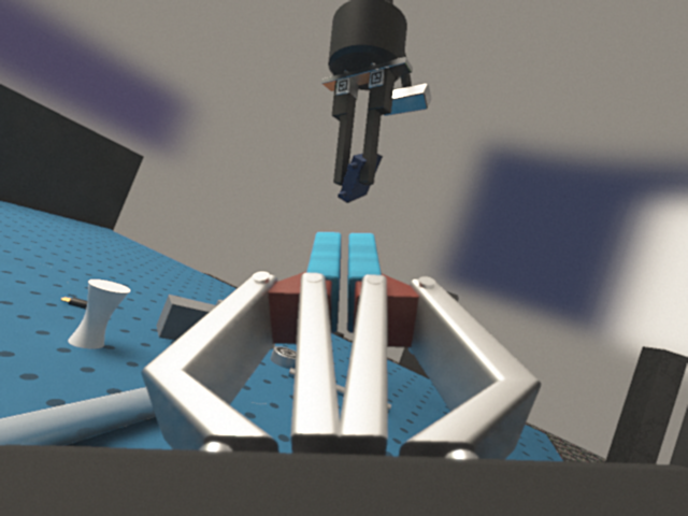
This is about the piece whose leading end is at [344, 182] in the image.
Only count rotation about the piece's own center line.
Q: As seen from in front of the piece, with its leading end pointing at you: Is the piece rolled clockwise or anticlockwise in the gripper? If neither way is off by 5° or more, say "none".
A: clockwise
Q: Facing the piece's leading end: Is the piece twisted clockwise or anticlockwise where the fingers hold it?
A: clockwise
